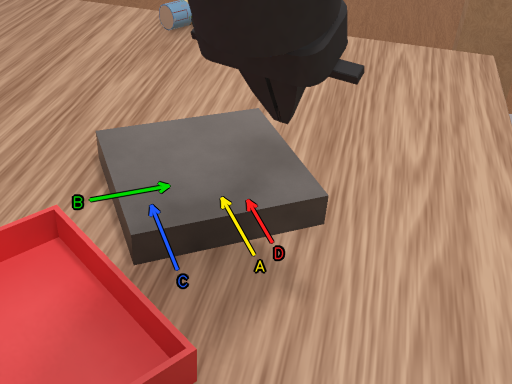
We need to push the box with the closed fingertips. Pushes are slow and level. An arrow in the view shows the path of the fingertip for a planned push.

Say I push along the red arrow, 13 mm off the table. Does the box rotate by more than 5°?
Yes.
